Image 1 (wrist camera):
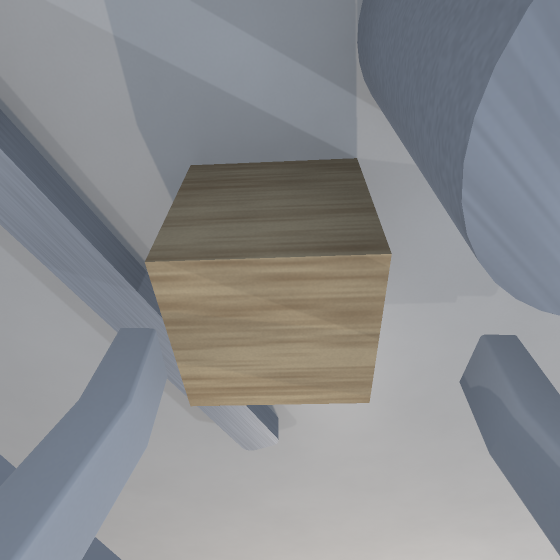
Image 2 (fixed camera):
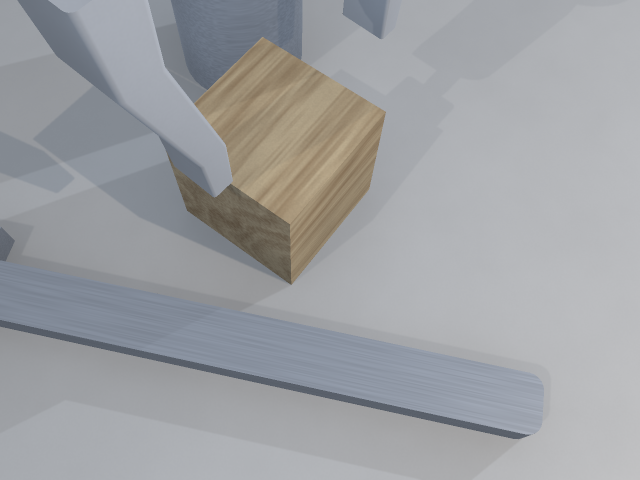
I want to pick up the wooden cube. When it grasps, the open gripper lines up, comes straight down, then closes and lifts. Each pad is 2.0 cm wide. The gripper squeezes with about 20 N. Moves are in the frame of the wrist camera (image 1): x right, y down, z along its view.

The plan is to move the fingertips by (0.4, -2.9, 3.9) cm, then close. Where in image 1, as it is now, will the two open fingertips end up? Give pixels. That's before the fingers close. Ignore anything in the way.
(204, 257) and (430, 261)

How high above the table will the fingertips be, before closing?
1.8 cm

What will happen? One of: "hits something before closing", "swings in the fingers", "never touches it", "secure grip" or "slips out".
hits something before closing
